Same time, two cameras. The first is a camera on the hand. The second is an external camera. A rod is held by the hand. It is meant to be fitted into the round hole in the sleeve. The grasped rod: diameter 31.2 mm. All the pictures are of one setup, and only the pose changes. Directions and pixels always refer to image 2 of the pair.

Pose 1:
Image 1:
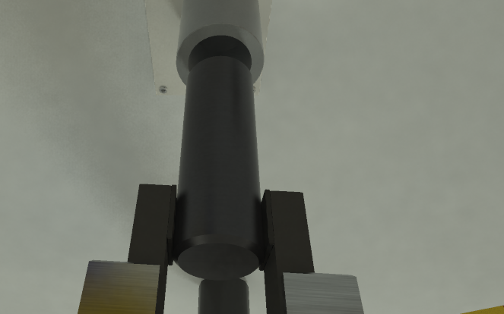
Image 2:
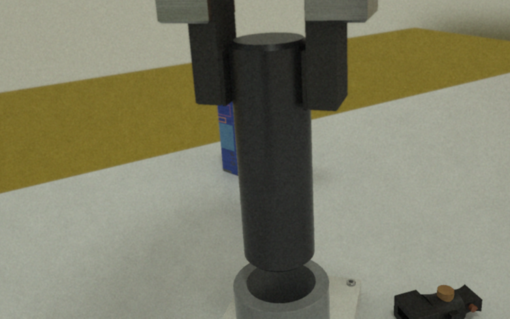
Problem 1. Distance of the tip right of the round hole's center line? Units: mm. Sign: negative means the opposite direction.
0.0
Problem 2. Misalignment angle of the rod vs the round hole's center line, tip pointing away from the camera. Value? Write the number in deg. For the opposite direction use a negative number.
0.0
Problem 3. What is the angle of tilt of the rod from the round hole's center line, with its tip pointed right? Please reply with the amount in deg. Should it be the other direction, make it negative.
0.0
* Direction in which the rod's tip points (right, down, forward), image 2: [0.05, 0.95, 0.32]

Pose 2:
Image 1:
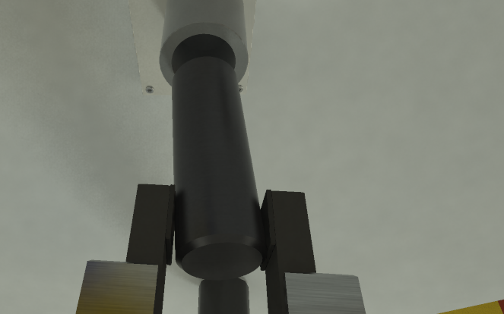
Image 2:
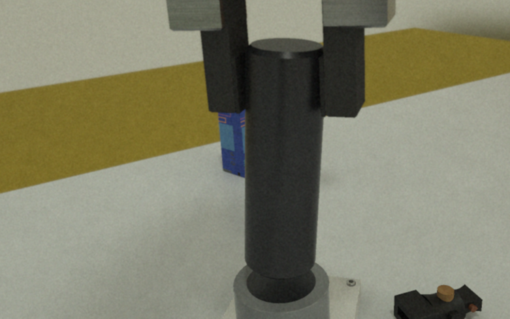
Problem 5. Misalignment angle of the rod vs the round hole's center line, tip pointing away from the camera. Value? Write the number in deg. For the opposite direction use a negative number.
0.9
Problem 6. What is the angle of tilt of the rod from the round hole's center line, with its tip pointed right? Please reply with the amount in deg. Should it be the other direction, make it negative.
-4.0
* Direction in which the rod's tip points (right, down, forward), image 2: [-0.02, 0.94, 0.34]

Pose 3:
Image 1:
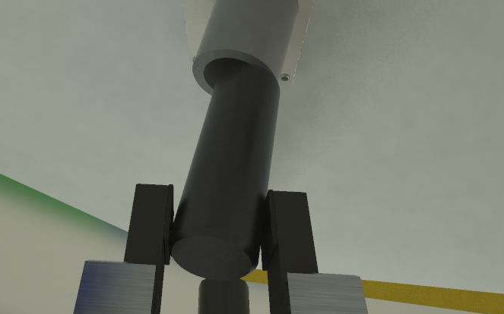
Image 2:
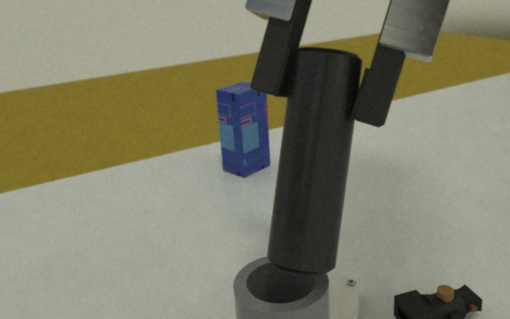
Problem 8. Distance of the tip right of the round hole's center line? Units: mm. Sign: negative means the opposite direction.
9.0
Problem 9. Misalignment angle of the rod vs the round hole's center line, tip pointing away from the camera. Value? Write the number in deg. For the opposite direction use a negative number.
-18.1
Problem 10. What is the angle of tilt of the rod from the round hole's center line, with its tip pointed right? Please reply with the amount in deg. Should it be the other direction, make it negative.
-10.0
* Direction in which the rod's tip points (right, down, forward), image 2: [-0.13, 0.99, 0.02]

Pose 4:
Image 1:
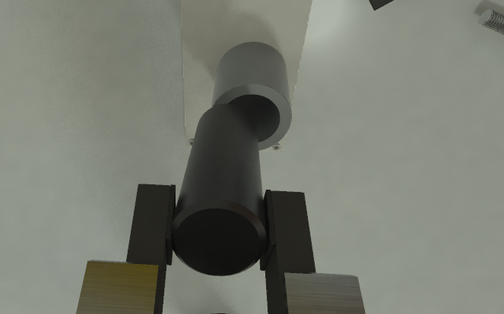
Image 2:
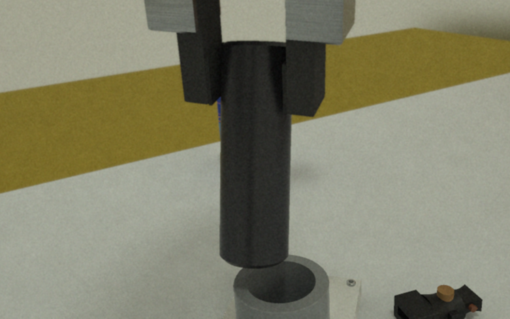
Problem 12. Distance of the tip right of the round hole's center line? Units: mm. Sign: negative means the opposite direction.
-11.5
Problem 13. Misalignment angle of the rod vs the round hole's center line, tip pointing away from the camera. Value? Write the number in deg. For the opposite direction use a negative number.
-13.2
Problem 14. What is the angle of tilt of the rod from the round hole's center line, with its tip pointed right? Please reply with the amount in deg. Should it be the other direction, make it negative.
-4.4
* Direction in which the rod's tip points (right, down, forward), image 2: [-0.02, 1.00, 0.10]

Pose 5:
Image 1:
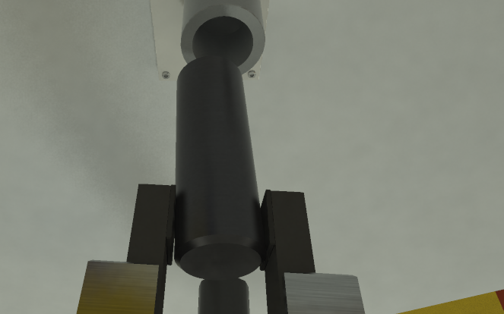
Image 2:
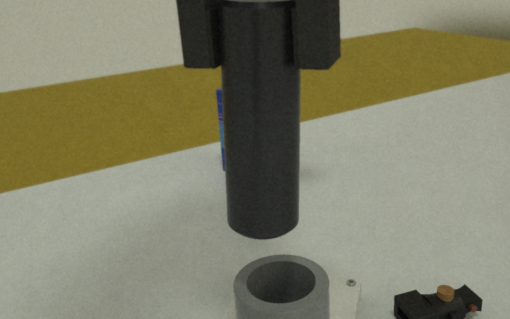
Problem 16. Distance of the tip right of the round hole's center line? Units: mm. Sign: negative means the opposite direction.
-6.4
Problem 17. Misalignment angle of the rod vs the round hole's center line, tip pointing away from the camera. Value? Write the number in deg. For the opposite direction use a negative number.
0.8
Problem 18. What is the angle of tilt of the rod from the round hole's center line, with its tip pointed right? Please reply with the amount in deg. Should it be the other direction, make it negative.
-2.4
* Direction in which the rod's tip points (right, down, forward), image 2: [0.01, 0.94, 0.34]

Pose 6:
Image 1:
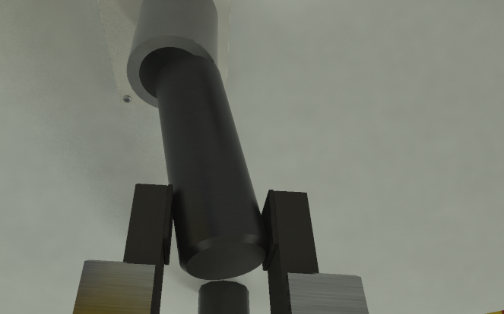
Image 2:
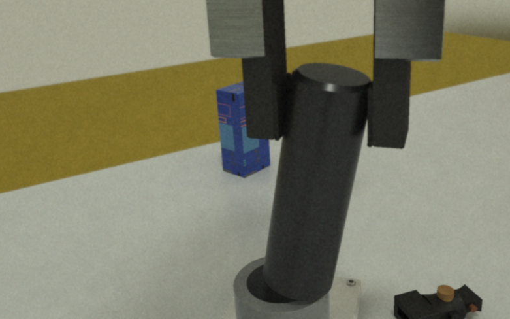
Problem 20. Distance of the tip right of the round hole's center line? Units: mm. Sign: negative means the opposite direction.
7.3
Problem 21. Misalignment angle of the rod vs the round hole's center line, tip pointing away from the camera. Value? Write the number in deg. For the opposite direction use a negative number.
3.7
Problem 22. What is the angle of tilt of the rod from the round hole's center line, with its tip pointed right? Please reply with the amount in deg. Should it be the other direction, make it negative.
-10.0
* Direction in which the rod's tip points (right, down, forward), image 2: [-0.12, 0.92, 0.38]
